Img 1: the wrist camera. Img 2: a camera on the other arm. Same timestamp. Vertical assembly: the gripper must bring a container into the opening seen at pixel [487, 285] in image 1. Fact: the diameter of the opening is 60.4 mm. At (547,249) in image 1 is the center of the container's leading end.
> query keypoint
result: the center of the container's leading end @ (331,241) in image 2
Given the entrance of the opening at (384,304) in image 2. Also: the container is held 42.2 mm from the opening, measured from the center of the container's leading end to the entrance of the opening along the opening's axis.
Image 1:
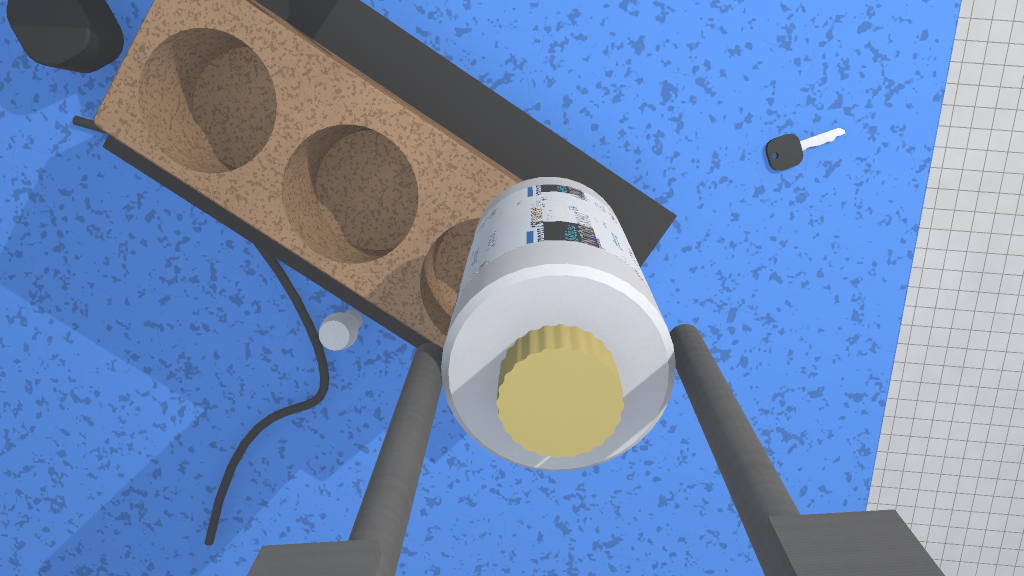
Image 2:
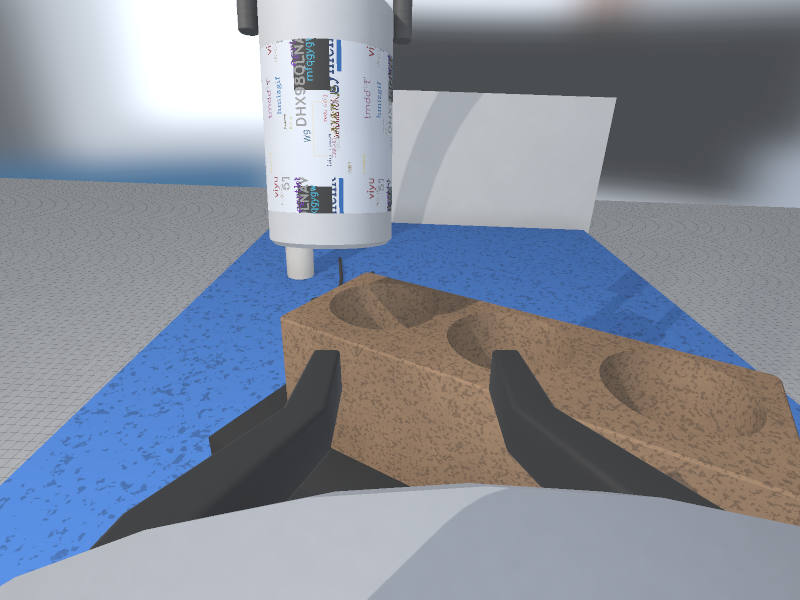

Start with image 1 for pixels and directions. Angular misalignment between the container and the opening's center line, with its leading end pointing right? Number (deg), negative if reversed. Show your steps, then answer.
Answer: Leading end at (547,249)
50 mm back along its center line: (551,300)
If it were straight, that would be at (550,271)
The difference has a component of 1.5 px right
At about 3.31 px/mm, that's 1.5 / 3.31 = 0.5 mm
Its rear end leans asin(0.5 / 50) = 1° that way, so its leading end points left
Answer: -1
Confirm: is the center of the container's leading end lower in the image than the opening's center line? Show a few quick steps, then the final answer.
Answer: Leading end at (547,249), opening at (487,285)
Gap along the axis ≈ 42.2 mm
Pushed straight in, it lands at (546,237)
Its miss has a component of 48.1 px up in the image
Scale that way ≈ 2.25 px/mm
Offset = 48.1 / 2.25 = 21.4 mm
Answer: No
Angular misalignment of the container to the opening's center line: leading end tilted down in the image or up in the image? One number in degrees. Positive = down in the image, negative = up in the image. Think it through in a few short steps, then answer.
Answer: Leading end at (547,249)
50 mm back along its center line: (551,300)
If it were straight, that would be at (550,271)
The difference has a component of 29.9 px down in the image
At about 3.25 px/mm, that's 29.9 / 3.25 = 9.2 mm
Its rear end leans asin(9.2 / 50) = 11° that way, so its leading end points up in the image
Answer: -11
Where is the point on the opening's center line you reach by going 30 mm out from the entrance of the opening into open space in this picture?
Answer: (481,298)
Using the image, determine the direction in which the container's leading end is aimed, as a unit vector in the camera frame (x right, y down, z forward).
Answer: [0.03, -0.36, 0.93]
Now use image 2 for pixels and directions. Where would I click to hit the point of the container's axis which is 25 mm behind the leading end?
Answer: (330,187)
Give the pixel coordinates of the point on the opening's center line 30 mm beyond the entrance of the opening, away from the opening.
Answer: (385,252)
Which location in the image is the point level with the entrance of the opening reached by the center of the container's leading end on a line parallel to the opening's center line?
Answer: (334,321)
